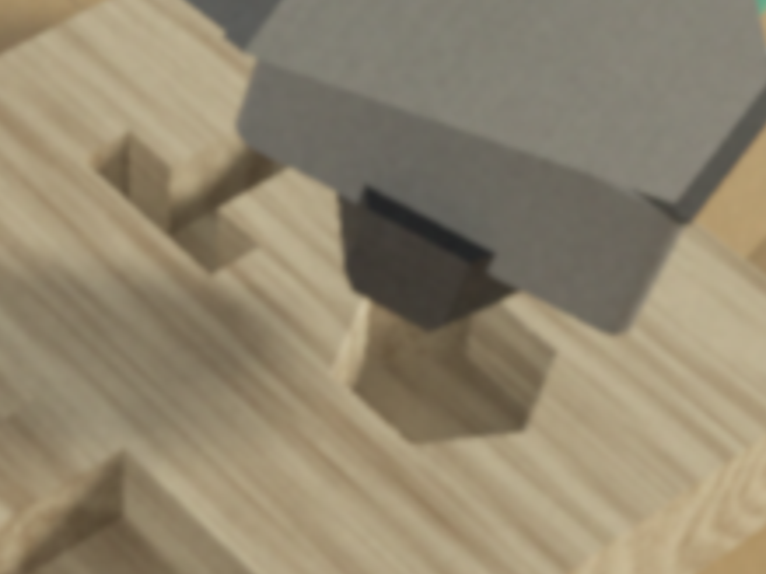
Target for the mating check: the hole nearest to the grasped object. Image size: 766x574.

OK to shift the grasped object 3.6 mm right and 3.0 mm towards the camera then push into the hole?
Not yet. Tilt the grasped object's upper end 10.6 deg left and 3.3 deg away from the camera, pivoting on its lower end. Twist it 23.9 deg clockwise, as seen from its upper end. Then make that move, and slide it straight in.
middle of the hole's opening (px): (444, 362)
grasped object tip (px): (420, 263)
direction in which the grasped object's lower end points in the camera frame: [-0.22, 0.62, 0.75]
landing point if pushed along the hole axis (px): (411, 335)
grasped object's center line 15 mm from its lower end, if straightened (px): (433, 153)
